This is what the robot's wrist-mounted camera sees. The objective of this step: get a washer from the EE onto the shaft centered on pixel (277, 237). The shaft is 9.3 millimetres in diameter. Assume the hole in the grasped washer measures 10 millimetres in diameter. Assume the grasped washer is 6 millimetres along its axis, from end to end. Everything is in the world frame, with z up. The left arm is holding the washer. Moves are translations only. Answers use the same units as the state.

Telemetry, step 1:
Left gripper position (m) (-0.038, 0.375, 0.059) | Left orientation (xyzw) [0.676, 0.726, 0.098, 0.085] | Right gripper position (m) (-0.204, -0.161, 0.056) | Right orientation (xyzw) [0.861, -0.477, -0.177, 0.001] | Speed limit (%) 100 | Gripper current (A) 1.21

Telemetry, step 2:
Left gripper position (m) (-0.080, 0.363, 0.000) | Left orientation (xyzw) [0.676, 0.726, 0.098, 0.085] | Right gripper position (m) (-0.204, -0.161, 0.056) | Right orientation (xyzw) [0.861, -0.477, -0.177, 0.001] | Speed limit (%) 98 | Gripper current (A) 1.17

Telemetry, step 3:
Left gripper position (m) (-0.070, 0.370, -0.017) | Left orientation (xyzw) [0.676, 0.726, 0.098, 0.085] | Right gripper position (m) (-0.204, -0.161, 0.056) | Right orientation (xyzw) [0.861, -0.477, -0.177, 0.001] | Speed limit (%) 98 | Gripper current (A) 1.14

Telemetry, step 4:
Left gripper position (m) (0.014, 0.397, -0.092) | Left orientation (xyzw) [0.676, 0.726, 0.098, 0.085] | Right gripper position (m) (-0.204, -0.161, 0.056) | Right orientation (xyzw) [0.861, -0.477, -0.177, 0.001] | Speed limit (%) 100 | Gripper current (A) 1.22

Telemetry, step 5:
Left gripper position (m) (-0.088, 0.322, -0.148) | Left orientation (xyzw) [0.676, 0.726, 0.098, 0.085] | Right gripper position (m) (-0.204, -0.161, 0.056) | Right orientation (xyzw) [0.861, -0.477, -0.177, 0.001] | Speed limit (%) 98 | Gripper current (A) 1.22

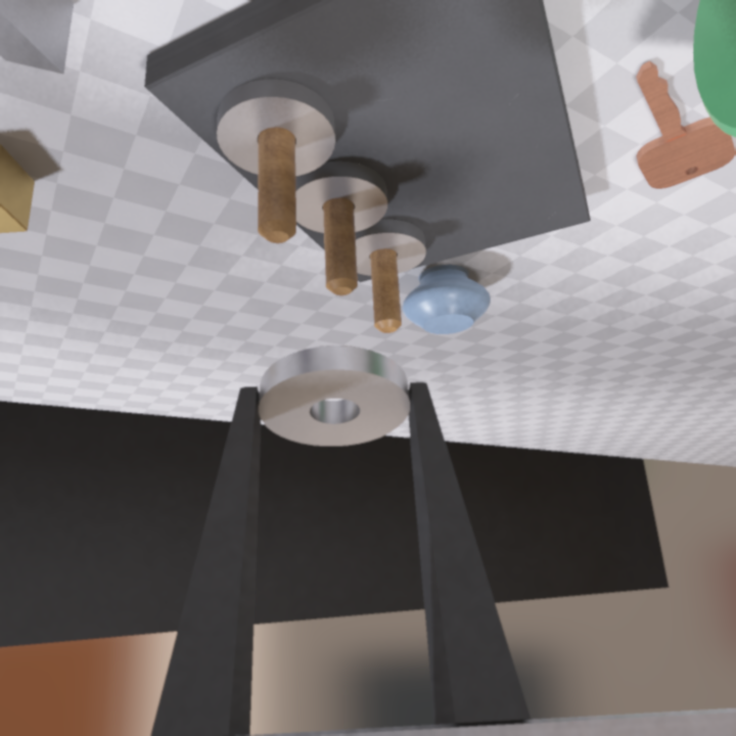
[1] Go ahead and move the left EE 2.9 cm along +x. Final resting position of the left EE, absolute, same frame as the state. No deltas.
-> (-0.059, 0.322, -0.148)

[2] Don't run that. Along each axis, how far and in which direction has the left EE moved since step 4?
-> (-0.102, -0.075, -0.056)

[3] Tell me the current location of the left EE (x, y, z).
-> (-0.088, 0.322, -0.148)

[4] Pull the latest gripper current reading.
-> 1.22 A
